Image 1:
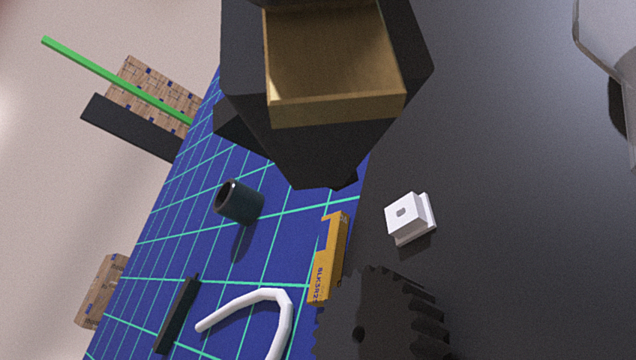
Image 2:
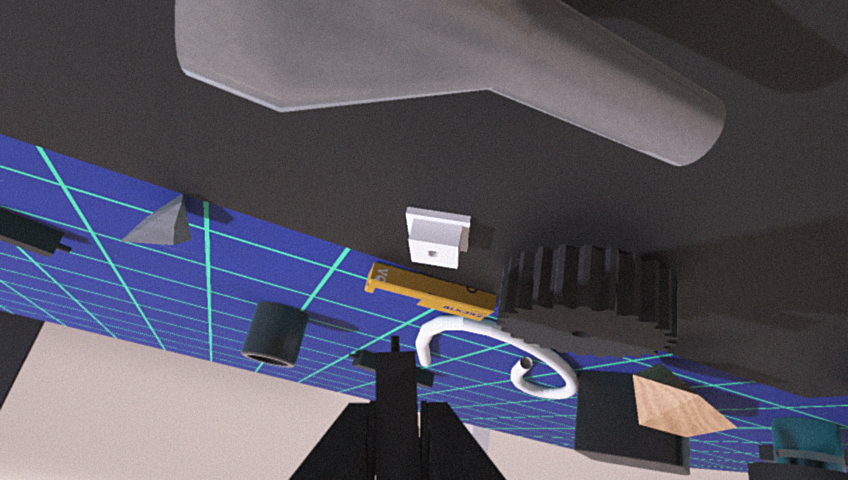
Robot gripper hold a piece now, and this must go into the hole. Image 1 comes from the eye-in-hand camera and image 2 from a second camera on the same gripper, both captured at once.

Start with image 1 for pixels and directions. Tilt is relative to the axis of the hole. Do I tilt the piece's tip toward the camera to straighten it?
Yes.

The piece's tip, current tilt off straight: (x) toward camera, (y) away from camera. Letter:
y

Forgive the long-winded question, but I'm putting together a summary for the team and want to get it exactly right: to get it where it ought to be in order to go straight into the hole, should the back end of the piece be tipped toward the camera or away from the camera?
Away

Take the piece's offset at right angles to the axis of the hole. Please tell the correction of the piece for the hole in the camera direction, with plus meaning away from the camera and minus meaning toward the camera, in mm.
-6.9 mm

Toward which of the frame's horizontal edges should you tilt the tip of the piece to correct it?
Toward the bottom edge

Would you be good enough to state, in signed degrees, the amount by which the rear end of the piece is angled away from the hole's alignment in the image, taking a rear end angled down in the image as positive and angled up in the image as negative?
+3°

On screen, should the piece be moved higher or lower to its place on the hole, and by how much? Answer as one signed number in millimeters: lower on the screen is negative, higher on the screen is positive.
-1.2 mm

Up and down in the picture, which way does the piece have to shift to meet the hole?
Down

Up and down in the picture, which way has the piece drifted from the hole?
Up
